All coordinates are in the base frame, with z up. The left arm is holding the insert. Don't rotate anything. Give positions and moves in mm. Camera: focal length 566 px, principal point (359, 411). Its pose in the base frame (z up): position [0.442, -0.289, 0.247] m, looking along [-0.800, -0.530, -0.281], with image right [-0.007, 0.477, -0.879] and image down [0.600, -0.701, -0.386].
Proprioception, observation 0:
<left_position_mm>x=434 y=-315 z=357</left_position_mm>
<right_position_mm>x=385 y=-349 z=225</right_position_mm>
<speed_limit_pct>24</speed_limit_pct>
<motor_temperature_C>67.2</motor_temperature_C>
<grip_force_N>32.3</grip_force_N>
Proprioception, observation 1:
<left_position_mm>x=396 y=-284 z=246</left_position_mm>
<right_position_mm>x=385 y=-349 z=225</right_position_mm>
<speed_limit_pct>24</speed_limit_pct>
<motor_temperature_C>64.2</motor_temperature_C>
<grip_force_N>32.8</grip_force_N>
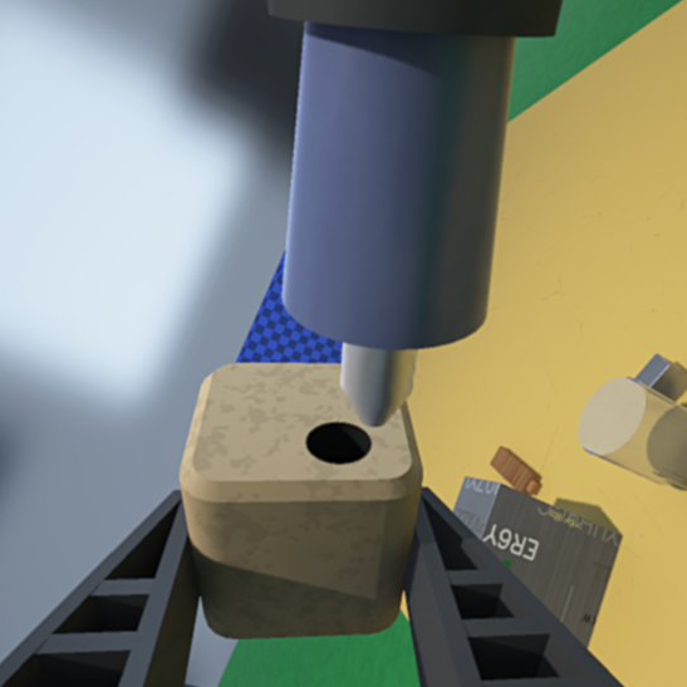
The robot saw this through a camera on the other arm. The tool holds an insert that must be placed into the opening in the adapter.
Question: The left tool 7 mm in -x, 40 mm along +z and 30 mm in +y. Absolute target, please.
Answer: x=389 y=-254 z=286

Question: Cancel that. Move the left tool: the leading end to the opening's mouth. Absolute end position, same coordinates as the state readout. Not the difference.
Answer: x=389 y=-294 z=245
